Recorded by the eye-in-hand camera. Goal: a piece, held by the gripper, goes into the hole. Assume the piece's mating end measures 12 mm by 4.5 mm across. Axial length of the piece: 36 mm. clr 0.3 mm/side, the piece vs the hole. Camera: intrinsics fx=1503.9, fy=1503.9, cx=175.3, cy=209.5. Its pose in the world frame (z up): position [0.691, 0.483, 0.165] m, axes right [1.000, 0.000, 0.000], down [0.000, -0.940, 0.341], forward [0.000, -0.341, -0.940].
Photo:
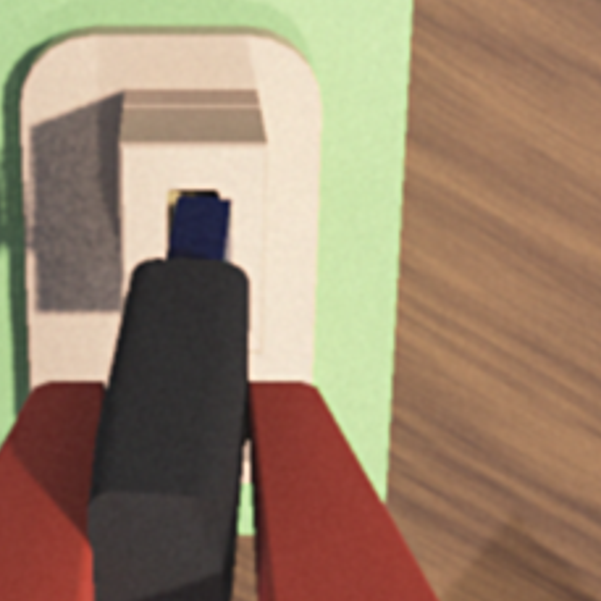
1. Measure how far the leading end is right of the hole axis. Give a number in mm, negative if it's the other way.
0.9
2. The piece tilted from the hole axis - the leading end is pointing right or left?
Right
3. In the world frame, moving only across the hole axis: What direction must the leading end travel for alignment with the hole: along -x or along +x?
-x
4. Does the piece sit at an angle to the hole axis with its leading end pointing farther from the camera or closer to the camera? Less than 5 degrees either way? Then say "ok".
Closer
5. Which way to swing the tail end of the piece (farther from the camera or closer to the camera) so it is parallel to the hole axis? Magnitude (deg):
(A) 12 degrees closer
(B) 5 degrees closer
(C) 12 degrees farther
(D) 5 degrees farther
A
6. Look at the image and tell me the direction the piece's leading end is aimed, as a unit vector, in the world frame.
[0.10, 0.21, -0.97]
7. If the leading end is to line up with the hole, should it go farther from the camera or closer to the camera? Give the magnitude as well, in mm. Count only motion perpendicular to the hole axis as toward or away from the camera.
Farther, 6.7 mm
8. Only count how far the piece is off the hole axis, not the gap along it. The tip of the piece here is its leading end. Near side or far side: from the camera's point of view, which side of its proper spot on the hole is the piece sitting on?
Near side
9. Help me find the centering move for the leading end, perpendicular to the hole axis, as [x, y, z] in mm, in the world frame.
[-0.7, -6.7, 0.0]
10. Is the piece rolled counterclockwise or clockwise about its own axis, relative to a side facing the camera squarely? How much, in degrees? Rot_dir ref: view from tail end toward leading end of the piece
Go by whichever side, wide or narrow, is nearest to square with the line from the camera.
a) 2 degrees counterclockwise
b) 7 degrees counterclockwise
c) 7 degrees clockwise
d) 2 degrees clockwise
b
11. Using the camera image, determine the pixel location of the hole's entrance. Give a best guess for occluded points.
(193, 252)
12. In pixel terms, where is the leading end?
(204, 258)
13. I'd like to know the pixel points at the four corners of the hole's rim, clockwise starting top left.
(166, 189), (220, 189), (219, 313), (166, 313)
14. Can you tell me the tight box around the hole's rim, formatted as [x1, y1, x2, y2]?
[166, 189, 220, 313]
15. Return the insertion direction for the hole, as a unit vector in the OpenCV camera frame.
[0.00, -0.34, 0.94]
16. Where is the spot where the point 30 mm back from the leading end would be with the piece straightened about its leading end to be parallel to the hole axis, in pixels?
(212, 436)
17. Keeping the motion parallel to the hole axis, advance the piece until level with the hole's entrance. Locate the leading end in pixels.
(200, 184)
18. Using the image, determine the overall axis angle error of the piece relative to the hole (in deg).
13 degrees
